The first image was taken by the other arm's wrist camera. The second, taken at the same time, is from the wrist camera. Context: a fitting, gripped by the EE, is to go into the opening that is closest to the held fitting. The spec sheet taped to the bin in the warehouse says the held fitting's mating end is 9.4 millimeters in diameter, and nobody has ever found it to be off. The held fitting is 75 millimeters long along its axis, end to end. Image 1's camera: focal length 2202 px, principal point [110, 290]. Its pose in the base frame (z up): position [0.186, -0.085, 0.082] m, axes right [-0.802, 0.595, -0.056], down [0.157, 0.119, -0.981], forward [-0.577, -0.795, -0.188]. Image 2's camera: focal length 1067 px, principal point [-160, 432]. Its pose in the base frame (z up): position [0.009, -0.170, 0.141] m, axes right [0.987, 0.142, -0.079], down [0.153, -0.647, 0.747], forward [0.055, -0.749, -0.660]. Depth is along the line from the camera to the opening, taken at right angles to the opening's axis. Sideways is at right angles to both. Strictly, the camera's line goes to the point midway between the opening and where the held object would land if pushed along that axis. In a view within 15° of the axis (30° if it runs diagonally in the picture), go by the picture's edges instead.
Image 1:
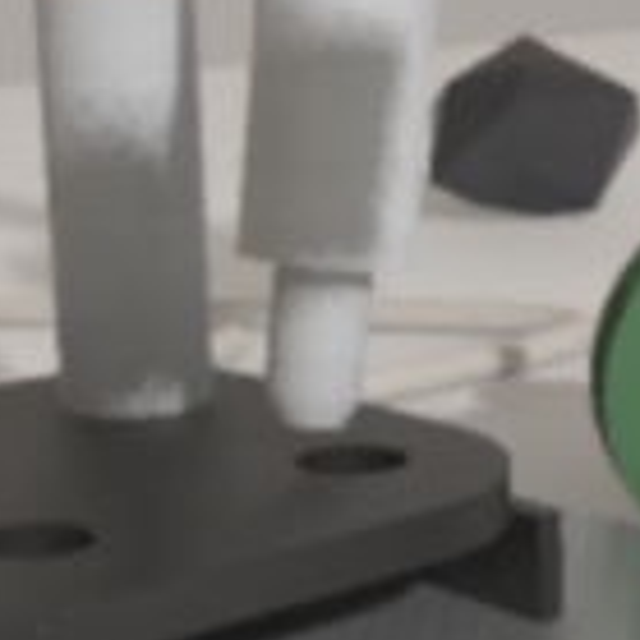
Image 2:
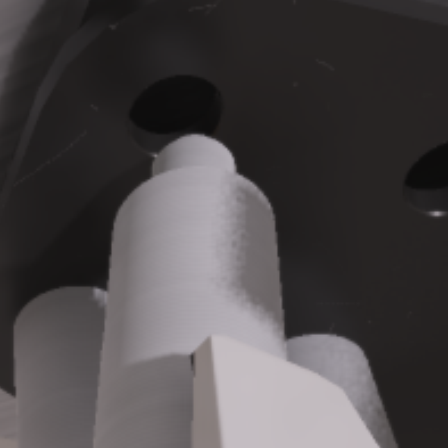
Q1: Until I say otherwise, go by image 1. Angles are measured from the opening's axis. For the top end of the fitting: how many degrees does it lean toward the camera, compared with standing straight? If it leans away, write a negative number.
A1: -5°
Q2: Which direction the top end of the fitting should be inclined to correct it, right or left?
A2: It should be inclined to the left.
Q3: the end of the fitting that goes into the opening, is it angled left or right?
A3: left
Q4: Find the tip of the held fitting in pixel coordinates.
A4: [310, 422]
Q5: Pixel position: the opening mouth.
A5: [351, 459]
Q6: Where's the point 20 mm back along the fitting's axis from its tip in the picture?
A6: [328, 212]
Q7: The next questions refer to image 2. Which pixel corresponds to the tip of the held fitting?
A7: [192, 158]
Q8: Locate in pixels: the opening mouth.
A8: [175, 118]
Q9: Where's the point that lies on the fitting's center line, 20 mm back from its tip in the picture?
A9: [192, 258]
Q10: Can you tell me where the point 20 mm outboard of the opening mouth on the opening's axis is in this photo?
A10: [199, 221]
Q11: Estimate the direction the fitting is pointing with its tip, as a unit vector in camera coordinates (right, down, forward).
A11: [0.22, -0.71, 0.67]
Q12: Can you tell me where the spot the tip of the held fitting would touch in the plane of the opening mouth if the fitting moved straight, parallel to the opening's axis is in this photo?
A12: [188, 140]
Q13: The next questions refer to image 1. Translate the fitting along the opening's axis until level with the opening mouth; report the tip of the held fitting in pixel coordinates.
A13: [312, 460]
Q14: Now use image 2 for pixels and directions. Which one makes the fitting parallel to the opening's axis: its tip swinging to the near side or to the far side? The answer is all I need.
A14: Near side
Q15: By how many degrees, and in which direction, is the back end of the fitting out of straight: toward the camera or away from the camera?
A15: 5°, toward the camera
